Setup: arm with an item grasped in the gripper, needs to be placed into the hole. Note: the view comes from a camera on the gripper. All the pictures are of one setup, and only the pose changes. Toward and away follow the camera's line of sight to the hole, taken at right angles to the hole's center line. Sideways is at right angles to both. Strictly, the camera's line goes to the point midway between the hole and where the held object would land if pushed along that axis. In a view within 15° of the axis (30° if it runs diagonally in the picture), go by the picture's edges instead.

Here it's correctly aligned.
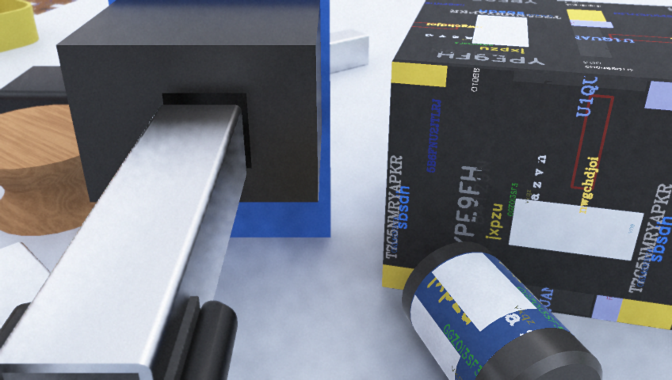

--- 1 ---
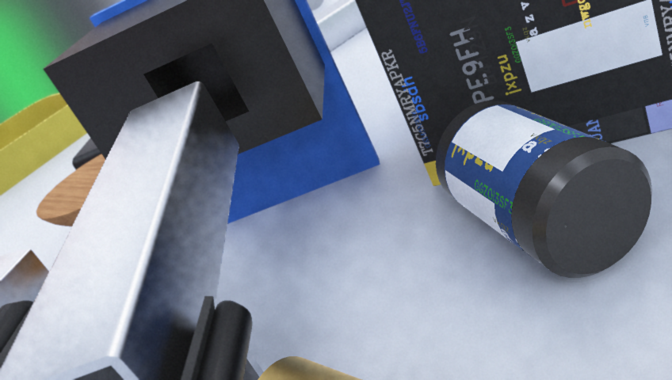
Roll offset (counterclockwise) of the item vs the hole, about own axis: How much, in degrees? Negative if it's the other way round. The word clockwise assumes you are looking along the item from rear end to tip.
-0.6

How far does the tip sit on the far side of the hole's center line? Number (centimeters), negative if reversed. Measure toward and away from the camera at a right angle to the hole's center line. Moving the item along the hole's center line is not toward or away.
0.10

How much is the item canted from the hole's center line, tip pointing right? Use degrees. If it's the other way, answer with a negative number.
-4.5

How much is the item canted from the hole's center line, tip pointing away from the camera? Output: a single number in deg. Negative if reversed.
-0.9
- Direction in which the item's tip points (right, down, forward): [-0.06, -0.53, 0.85]

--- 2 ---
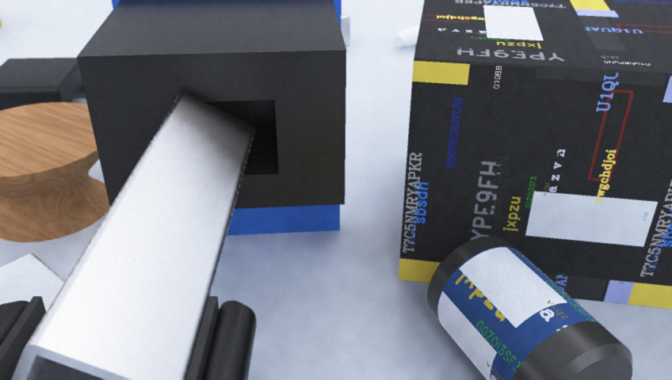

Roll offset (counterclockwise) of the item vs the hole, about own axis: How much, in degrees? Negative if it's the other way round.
-28.4

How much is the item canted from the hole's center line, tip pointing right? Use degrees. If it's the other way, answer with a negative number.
4.9

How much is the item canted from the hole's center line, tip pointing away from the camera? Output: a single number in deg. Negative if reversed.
1.6
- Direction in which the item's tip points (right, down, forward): [0.00, -0.49, 0.87]
